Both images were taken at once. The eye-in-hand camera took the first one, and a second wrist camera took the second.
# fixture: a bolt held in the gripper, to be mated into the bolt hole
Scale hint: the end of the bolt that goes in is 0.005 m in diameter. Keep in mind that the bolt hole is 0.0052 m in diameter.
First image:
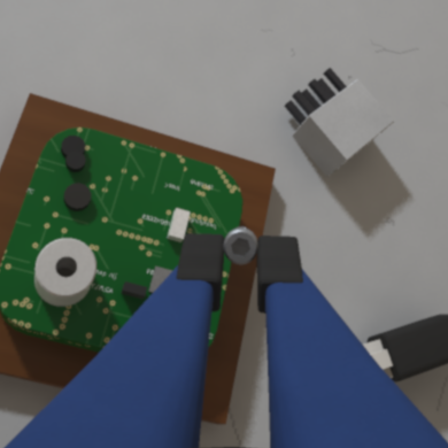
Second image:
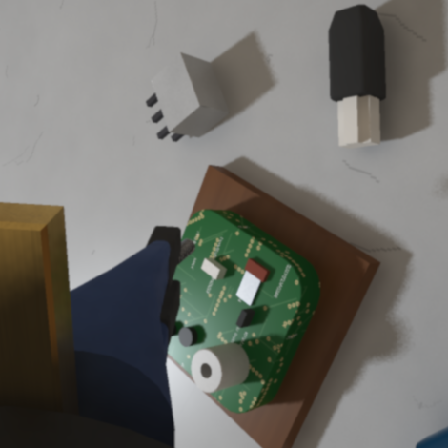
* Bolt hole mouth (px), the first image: (66, 266)
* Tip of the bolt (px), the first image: (241, 236)
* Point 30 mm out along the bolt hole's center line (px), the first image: (74, 235)
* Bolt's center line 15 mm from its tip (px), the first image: (240, 243)
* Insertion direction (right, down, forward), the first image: [-0.29, 0.38, 0.88]
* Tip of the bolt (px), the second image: (188, 245)
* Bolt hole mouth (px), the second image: (206, 370)
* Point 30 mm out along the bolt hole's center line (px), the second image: (135, 389)
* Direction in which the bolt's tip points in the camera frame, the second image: [0.34, -0.34, 0.88]
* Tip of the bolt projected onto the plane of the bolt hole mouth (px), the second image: (214, 245)
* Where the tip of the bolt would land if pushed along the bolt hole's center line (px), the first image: (228, 247)

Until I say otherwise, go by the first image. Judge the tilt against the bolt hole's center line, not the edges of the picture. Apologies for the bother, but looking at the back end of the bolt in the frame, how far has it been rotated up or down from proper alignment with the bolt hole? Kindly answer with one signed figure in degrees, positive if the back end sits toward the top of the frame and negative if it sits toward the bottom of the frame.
-21°

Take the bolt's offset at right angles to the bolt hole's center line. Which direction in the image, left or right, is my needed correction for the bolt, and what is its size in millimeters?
Left, 41.7 mm

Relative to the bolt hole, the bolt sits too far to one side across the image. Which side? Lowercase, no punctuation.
right

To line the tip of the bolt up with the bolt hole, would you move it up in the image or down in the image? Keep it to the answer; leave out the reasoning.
Down

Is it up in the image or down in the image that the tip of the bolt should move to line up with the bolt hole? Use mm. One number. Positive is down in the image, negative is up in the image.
8.0

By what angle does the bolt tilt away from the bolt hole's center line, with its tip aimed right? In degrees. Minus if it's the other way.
15
